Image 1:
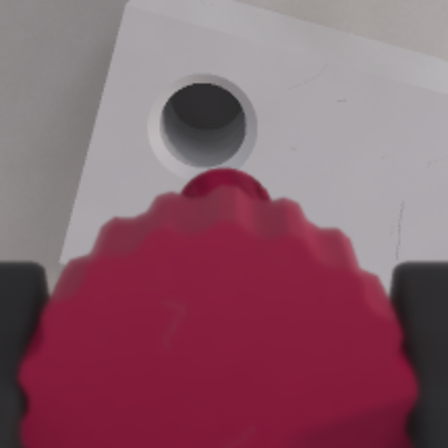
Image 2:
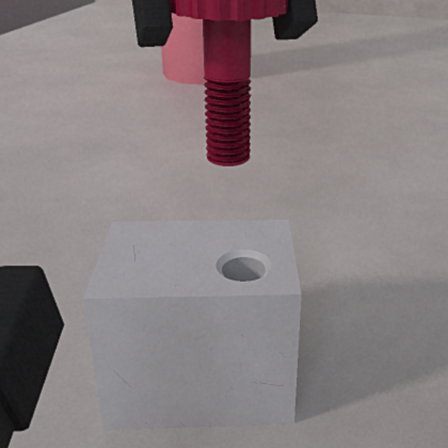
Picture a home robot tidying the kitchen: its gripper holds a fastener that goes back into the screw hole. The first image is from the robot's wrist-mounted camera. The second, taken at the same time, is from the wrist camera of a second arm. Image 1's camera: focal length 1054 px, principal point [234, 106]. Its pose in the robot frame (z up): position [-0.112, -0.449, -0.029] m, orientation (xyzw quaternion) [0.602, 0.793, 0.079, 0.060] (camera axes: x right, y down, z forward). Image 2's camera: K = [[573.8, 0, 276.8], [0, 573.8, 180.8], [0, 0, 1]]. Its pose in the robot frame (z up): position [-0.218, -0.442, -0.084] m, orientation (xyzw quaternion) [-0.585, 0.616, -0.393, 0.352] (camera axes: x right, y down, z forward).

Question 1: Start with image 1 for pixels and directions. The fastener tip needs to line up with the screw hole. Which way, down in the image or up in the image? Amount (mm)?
up, 2.9 mm
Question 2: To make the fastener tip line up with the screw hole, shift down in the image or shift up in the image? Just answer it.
up
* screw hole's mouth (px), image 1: [202, 128]
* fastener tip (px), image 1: [223, 215]
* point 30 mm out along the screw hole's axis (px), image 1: [195, 183]
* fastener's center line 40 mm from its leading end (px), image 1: [218, 367]
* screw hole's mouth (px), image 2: [243, 264]
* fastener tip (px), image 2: [228, 157]
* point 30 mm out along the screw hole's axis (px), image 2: [243, 171]
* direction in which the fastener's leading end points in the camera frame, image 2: [-0.03, 0.90, 0.44]
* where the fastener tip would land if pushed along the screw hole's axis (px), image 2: [229, 261]
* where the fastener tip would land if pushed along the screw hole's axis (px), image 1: [226, 147]
